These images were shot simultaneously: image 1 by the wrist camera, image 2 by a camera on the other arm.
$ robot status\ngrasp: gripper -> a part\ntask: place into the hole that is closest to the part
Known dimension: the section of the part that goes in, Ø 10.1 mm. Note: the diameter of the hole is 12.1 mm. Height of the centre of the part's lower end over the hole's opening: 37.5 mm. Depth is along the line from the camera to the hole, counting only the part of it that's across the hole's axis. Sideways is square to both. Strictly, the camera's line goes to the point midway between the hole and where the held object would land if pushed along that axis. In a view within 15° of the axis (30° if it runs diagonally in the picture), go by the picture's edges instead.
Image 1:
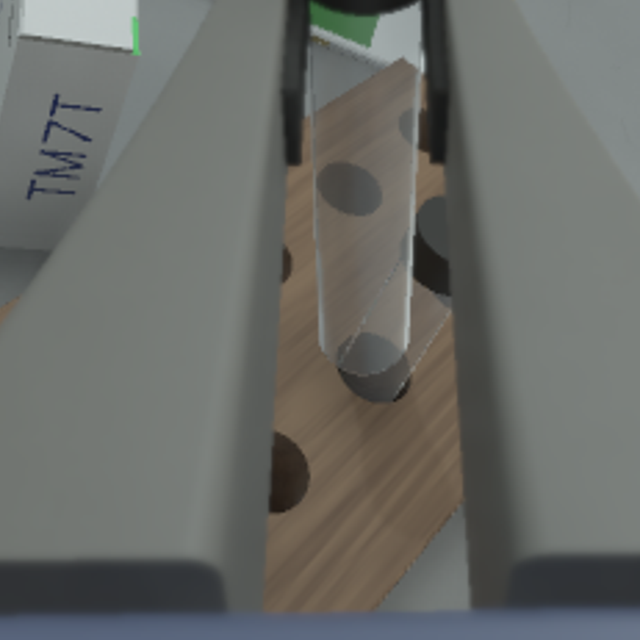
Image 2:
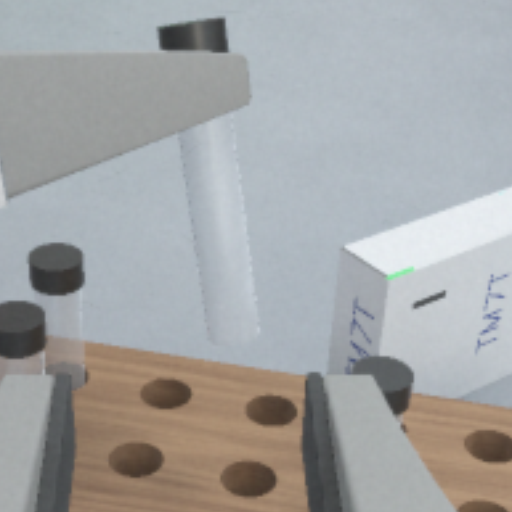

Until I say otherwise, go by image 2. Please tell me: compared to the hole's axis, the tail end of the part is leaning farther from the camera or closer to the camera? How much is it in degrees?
farther, 17°

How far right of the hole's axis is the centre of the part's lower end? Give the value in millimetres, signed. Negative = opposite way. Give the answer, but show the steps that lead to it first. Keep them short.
Lower end at (234, 338), hole at (248, 478)
Gap along the axis ≈ 37.5 mm
Pushed straight in, it lands at (227, 485)
Its miss has a component of 20.5 px left
Scale that way ≈ 4.69 px/mm
Offset = 20.5 / 4.69 = 4.4 mm
Answer: -4.4

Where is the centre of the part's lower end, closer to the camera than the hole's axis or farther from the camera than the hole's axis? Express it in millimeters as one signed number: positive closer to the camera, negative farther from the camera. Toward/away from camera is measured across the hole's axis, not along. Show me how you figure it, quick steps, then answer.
Image 2: lower end at (234, 338), hole at (248, 478)
Image 1: lower end at (363, 339), hole at (266, 470)
Let g be the gap along the axis, d the offset away from image 2's camera, and s the offset to the right in image 2
s ≈ -4.4 mm
In image 2 it looks 26.9 mm out along the axis: 0.76 g + 0.65 d + 0.01 s = 26.9
In image 1 it looks 2.1 mm across the axis (right is positive): -1.0 d + 0.07 s = 2.1
Solving: g = 37.5 mm, d = -2.4 mm
Answer: 2.4

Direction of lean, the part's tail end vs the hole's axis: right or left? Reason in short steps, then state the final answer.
Lower end at (234, 338)
50 mm back along its center line: (197, 71)
If it were straight, that would be at (245, 90)
The difference has a component of 51.6 px left
At about 5.8 px/mm, that's 51.6 / 5.8 = 8.9 mm
Its tail end leans asin(8.9 / 50) = 10° that way, so its lower end points right
Answer: left
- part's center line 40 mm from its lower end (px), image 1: (365, 75)
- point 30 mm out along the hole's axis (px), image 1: (341, 340)
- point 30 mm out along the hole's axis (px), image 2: (255, 364)
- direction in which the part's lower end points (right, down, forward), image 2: [0.14, 0.92, 0.37]
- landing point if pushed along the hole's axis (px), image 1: (265, 506)

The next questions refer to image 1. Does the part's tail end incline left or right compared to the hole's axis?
left

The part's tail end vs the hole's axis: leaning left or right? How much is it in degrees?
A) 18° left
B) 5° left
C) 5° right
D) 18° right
A
